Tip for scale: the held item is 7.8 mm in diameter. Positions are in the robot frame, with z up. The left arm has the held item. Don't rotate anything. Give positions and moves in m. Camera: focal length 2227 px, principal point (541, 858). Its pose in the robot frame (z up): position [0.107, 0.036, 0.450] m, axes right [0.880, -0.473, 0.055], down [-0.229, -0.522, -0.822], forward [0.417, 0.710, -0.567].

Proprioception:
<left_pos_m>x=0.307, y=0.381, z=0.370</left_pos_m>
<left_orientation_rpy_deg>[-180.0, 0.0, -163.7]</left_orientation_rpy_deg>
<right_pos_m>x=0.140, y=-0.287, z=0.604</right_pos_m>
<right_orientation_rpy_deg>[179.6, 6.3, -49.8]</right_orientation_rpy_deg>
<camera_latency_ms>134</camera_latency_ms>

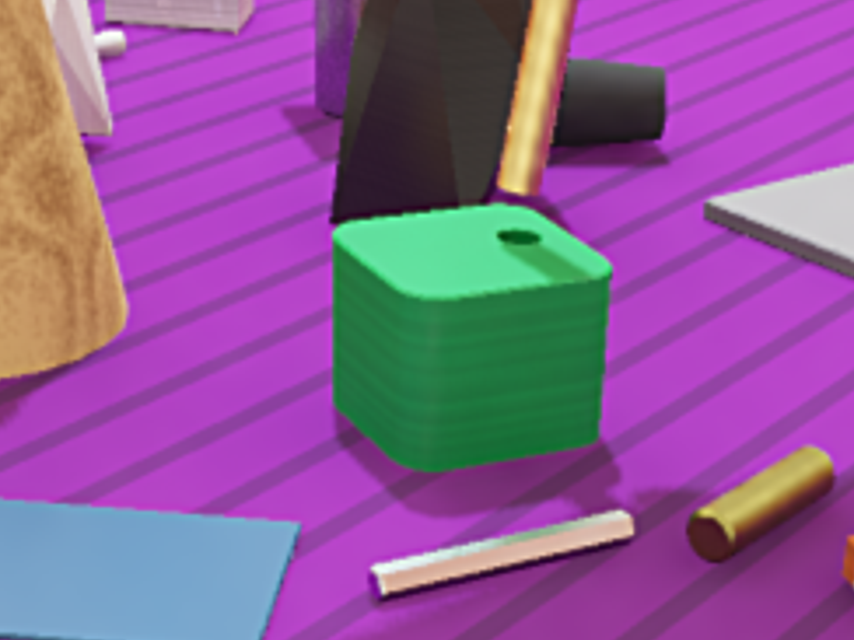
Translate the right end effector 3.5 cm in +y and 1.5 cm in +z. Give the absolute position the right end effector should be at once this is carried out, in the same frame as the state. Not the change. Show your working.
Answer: Now at x=0.140, y=-0.287, z=0.604
Move by x=0.000, y=0.035, z=0.015
x: 0.140 + 0.000 = 0.140
y: -0.287 + 0.035 = -0.252
z: 0.604 + 0.015 = 0.619
=> x=0.140, y=-0.252, z=0.619
